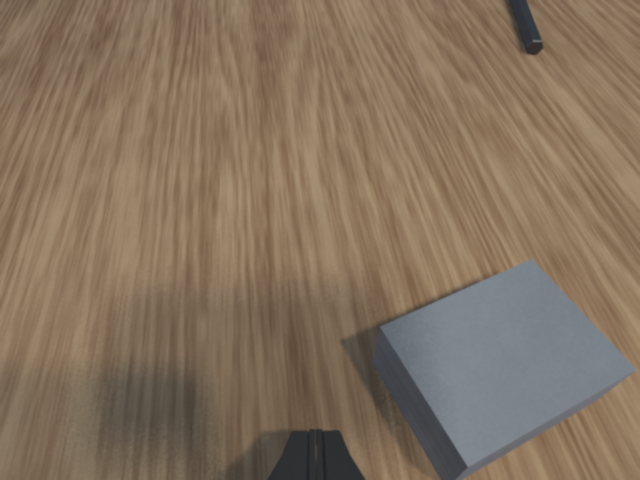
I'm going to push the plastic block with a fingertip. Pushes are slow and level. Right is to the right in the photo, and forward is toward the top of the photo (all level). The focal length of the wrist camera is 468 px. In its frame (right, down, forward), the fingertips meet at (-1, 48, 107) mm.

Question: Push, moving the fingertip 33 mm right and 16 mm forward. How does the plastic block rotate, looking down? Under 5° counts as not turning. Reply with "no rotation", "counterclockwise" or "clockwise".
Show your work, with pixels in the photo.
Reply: The push goes from (315, 452) to (450, 384).
In the photo, it goes mostly right.
The center of mass is at (491, 365). Projected to the push's height, it's at (495, 360).
The push's line passes through the center of mass.
Pushing right, through the center of mass, slides it with almost no turn.
Answer: no rotation

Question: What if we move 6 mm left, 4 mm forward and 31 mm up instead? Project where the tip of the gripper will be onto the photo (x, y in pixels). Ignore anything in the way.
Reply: (282, 384)
